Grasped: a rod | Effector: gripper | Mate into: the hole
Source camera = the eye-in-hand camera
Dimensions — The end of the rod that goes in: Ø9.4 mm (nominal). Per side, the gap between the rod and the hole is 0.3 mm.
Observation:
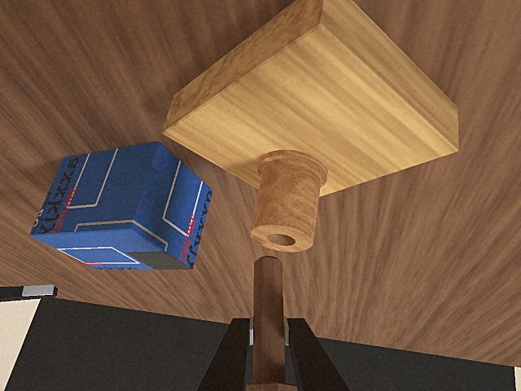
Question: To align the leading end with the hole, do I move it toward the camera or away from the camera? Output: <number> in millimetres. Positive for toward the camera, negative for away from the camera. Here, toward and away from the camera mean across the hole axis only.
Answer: 0.4
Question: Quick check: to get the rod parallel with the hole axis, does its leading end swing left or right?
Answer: Right
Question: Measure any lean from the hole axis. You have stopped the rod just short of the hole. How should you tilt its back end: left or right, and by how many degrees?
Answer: Left, 9.7°
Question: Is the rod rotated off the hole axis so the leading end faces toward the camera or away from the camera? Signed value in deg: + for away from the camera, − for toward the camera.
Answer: 5.1
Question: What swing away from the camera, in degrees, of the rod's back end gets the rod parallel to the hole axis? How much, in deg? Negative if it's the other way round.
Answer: 5.1
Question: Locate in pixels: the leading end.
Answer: [268, 259]
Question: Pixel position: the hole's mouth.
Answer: [281, 239]
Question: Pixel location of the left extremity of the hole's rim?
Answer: [266, 237]
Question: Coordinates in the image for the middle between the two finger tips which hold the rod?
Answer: [268, 323]
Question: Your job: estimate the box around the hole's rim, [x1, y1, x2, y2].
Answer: [266, 233, 295, 245]
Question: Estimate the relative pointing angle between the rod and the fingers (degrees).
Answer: 57.7°
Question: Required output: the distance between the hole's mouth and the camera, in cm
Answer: 15.7 cm
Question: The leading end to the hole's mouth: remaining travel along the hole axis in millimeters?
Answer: 7.7 mm
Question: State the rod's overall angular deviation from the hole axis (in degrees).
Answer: 11.0°
